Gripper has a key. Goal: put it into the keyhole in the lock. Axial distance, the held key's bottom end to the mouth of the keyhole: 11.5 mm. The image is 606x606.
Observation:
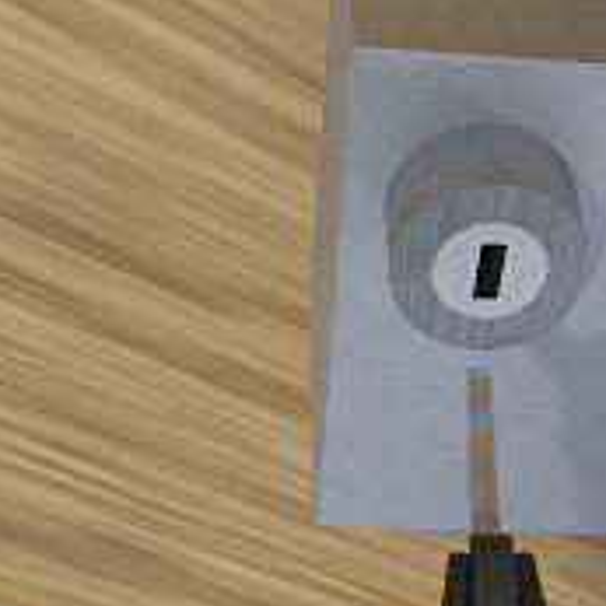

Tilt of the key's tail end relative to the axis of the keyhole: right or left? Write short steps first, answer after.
Tip at [477, 375]
30 mm back along its center line: [486, 575]
If it were straight, that would be at [502, 571]
The difference has a component of 16.7 px left
At about 9.9 px/mm, that's 16.7 / 9.9 = 1.7 mm
Its tail end leans asin(1.7 / 30) = 3° that way, so its tip points right
Final answer: Left

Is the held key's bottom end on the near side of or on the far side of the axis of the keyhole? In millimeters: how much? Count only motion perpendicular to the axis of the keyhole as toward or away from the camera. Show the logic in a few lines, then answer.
Tip at [477, 375], keyhole at [489, 271]
Gap along the axis ≈ 11.5 mm
Pushed straight in, it lands at [469, 312]
Its miss has a component of 37.1 px to the far side
Scale that way ≈ 6.74 px/mm
Offset = 37.1 / 6.74 = 5.5 mm
Final answer: 5.5 mm to the far side
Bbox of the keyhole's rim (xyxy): [471, 242, 507, 299]
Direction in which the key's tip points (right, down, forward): [0.00, -0.76, 0.66]
